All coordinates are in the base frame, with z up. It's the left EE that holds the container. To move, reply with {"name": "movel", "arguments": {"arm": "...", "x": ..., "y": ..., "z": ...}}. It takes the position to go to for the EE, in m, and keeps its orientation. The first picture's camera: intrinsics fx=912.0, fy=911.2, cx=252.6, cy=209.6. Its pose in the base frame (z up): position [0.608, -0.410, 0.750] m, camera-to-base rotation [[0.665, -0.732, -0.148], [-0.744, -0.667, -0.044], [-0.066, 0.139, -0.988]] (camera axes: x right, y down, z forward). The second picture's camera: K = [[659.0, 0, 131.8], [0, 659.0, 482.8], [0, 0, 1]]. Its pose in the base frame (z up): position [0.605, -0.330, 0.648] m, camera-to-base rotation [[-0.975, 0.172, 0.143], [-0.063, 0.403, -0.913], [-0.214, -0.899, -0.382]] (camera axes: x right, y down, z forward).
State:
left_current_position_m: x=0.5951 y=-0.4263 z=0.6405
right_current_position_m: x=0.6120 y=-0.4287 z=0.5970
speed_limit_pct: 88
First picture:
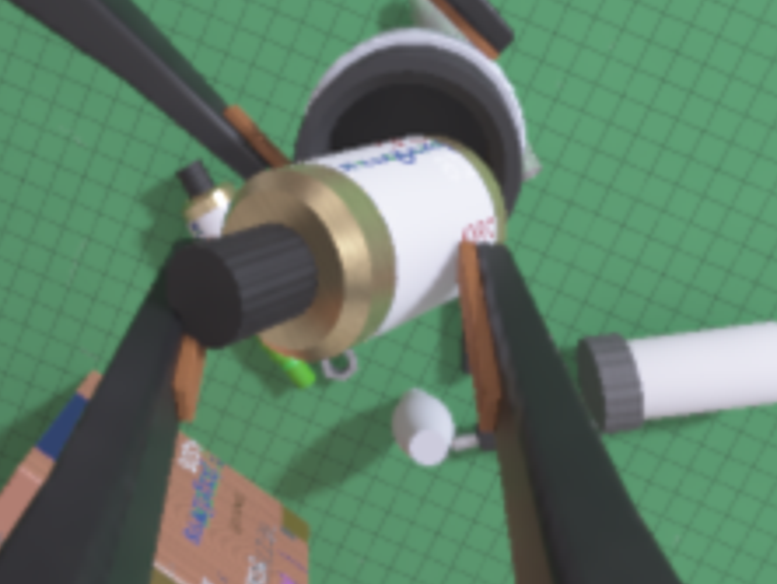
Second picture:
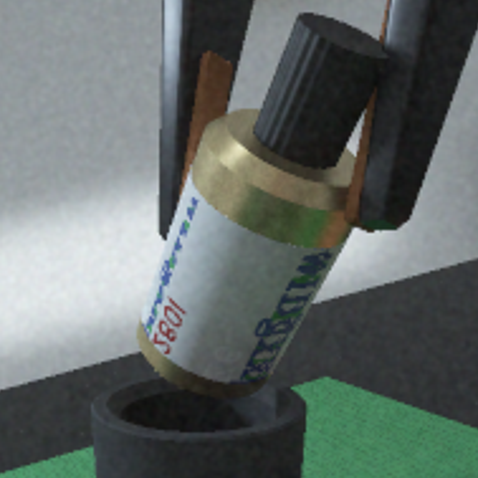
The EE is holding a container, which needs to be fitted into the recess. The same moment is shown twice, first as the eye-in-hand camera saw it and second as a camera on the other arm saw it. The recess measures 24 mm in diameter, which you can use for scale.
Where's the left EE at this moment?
x=0.5951 y=-0.4263 z=0.6405
